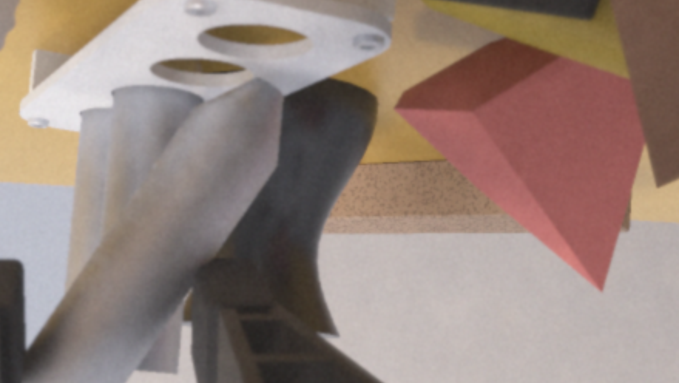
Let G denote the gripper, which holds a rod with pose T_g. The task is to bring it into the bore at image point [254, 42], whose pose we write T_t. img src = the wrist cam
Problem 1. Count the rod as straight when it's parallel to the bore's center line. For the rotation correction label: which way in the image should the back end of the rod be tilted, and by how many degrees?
Right, 30°

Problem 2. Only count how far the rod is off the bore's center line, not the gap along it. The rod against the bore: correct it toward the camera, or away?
toward the camera

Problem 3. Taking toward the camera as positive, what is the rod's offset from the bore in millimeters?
-14.2 mm

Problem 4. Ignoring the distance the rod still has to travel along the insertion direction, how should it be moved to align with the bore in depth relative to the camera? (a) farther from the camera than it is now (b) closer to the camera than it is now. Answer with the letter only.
b

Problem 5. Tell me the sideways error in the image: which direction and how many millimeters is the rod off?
Right, 3.1 mm

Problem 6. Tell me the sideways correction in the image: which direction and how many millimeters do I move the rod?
Left, 3.1 mm

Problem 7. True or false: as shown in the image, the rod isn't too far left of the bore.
True

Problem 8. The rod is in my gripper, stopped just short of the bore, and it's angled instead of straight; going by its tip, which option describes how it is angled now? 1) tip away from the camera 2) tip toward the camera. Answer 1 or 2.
2
